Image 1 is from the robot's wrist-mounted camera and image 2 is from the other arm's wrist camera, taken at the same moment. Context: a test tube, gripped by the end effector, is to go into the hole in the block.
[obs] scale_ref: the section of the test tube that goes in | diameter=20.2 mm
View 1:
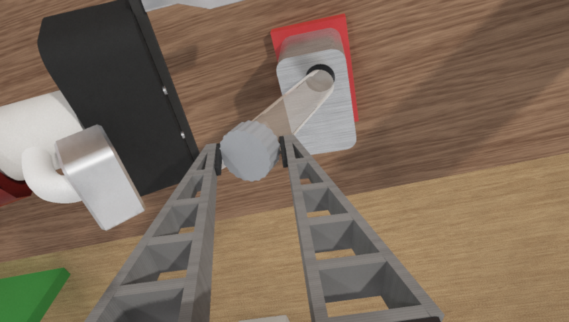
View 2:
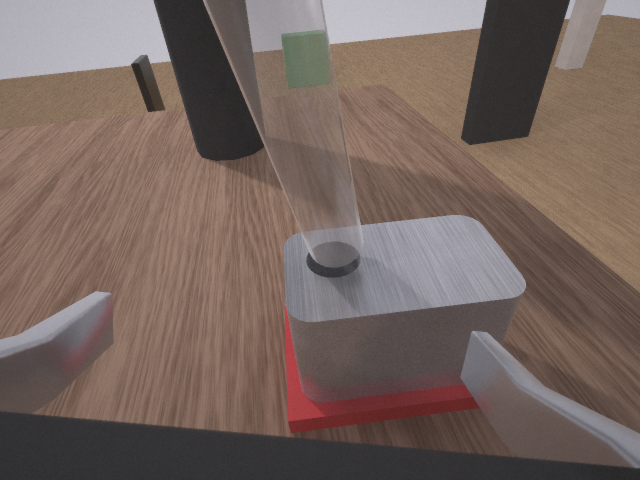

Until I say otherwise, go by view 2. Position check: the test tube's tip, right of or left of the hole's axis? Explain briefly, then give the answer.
Tip at (336, 244), hole at (333, 258)
Gap along the axis ≈ 6.8 mm
Pushed straight in, it lands at (336, 258)
Its miss has a component of 3.4 px right
Scale that way ≈ 2.63 px/mm
Offset = 3.4 / 2.63 = 1.3 mm
=> right
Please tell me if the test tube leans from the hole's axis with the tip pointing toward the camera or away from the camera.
away
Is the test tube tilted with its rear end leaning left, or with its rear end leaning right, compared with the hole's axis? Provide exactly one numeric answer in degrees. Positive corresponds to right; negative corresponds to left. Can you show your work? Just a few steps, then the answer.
Tip at (336, 244)
50 mm back along its center line: (305, 140)
If it were straight, that would be at (329, 107)
The difference has a component of 24.7 px left
At about 3.74 px/mm, that's 24.7 / 3.74 = 6.6 mm
Its rear end leans asin(6.6 / 50) = 8° that way, so its tip points right
=> -8
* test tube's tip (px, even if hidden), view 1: (320, 83)
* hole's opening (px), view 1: (320, 78)
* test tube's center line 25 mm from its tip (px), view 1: (308, 95)
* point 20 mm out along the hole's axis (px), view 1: (320, 90)
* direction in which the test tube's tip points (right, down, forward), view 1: [0.37, -0.46, 0.81]
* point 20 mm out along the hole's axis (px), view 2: (331, 215)
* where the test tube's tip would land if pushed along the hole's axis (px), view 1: (320, 79)
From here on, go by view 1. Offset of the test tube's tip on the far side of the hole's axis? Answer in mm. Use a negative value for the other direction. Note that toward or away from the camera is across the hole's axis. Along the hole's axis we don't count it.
1.3
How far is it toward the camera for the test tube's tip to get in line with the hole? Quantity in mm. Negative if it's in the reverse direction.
1.3
